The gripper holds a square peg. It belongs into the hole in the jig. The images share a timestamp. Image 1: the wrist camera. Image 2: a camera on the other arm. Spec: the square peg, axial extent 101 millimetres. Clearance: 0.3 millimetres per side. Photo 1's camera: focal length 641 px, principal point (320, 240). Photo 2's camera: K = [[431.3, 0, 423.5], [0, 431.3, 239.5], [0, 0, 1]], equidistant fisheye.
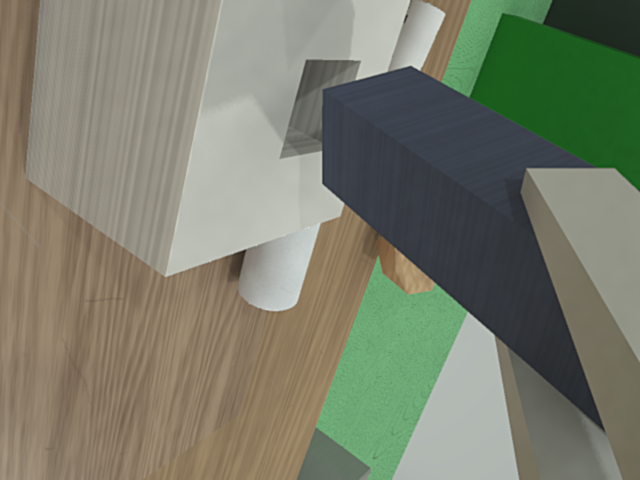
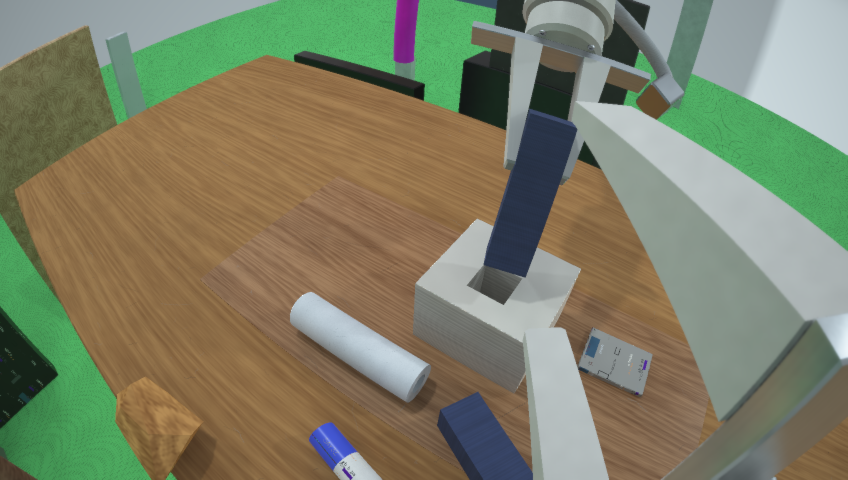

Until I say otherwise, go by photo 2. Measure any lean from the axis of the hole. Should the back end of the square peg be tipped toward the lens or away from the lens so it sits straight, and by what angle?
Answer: Toward the lens, 19.9°

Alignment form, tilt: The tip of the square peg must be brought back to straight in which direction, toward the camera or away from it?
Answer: The tip must be brought back 19.9° away from the camera.

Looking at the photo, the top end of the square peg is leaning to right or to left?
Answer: right

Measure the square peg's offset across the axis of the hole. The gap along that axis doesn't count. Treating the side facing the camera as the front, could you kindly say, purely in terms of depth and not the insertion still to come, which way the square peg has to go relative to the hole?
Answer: Toward the front

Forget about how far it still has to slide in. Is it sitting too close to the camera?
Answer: No

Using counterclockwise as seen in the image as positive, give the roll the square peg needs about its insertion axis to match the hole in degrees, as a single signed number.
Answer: -19.8

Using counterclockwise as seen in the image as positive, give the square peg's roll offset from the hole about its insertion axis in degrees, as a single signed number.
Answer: 19.8

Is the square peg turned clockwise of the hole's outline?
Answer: No.

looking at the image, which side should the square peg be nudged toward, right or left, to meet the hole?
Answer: left

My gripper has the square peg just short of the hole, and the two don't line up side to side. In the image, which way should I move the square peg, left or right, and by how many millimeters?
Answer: Left, 3.5 mm
